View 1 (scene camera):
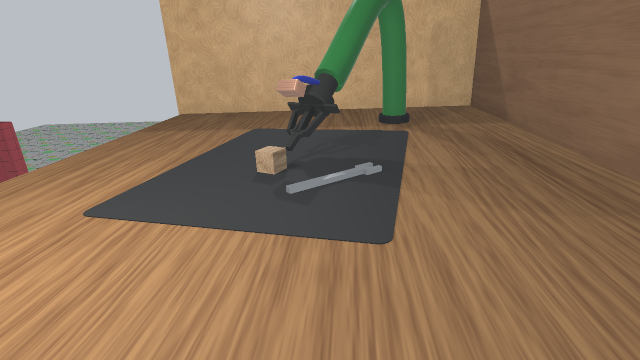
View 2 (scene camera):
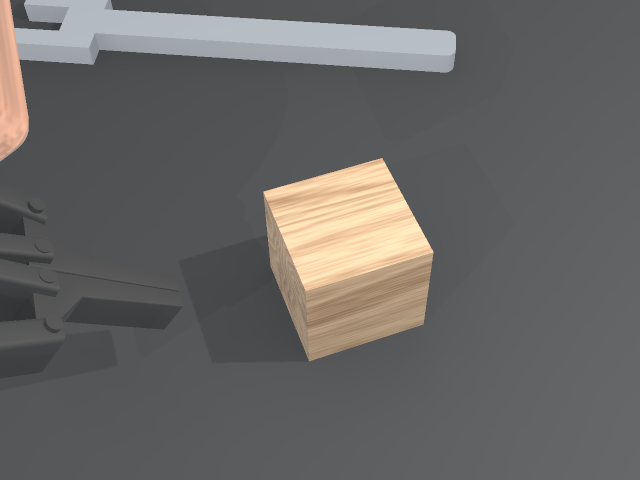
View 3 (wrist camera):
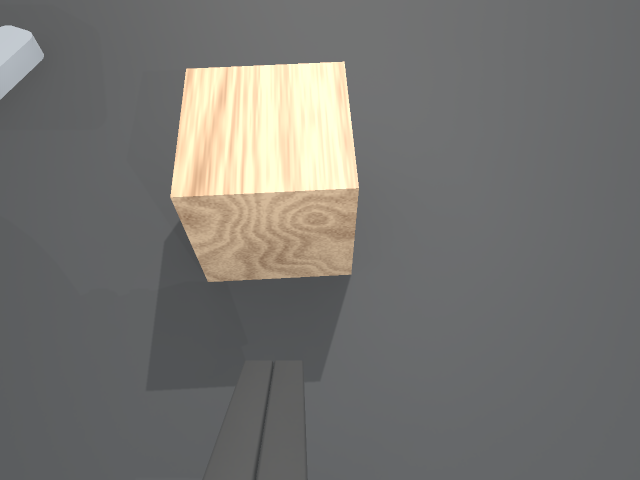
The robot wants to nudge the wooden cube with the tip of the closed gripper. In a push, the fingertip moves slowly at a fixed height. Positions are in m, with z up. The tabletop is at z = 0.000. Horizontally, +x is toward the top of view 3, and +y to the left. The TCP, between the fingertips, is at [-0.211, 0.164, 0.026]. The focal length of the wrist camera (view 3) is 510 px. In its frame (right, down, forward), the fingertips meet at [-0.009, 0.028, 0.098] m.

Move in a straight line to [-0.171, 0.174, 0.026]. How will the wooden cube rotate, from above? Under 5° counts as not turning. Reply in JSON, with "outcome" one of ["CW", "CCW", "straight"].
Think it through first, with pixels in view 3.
The push goes from [274, 386] to [238, 214].
In view 3, it goes mostly up.
The center of mass is at [273, 177]. Projected to the push's height, it's at [270, 161].
The push's line passes left of the center of mass.
Pushing up, left of the center of mass, turns it clockwise.
Answer: {"outcome": "CW"}

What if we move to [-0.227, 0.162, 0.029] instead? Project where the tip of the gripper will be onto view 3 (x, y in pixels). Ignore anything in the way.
[281, 474]
